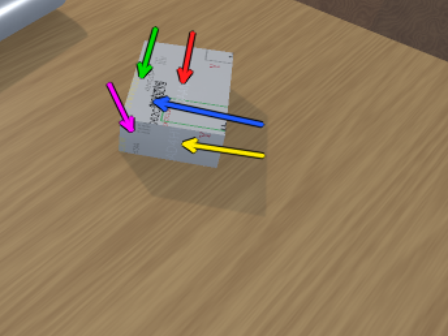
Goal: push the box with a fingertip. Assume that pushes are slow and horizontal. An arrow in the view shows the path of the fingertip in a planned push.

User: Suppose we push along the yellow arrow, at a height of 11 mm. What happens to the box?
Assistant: It slides, and turns clockwise by about 25° (seen from above).

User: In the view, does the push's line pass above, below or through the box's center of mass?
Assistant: Below it

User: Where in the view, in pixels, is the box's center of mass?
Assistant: (178, 100)

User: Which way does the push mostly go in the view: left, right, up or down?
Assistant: left

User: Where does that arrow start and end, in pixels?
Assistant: From (262, 155) to (184, 143)
